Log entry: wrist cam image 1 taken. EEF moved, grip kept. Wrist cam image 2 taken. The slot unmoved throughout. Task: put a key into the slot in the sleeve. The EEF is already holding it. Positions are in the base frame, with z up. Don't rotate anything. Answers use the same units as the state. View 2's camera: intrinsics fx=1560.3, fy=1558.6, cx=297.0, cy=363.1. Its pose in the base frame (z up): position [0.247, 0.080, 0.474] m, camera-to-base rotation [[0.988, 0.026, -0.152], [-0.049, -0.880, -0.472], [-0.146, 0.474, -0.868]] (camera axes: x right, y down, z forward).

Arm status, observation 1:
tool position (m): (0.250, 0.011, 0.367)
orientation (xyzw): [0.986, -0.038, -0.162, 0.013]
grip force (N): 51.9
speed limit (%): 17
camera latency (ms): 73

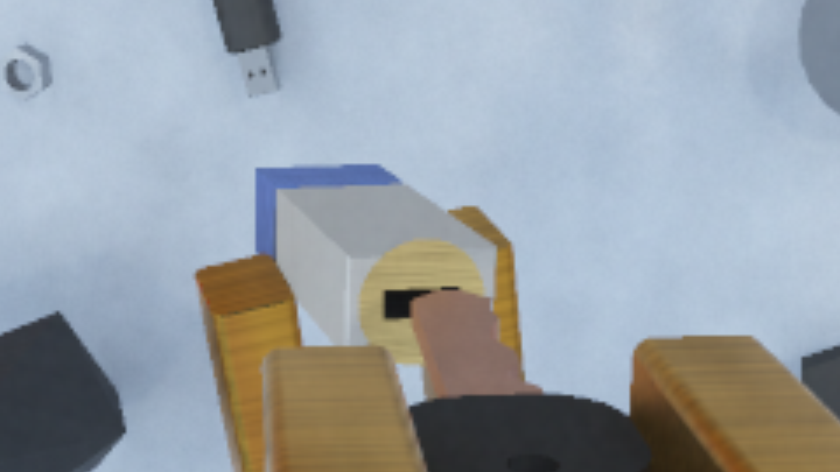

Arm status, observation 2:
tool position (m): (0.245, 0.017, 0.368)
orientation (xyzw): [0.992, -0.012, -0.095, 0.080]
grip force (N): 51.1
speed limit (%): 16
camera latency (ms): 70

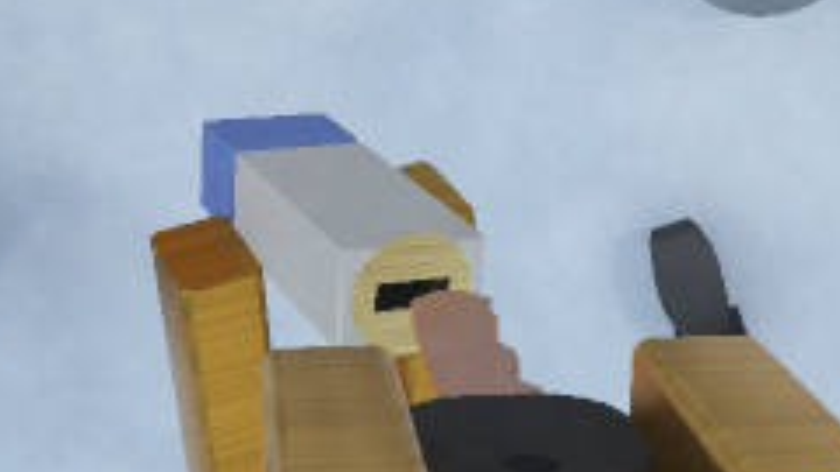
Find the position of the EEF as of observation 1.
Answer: (0.250, 0.011, 0.367)

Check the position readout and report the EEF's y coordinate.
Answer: 0.017 m
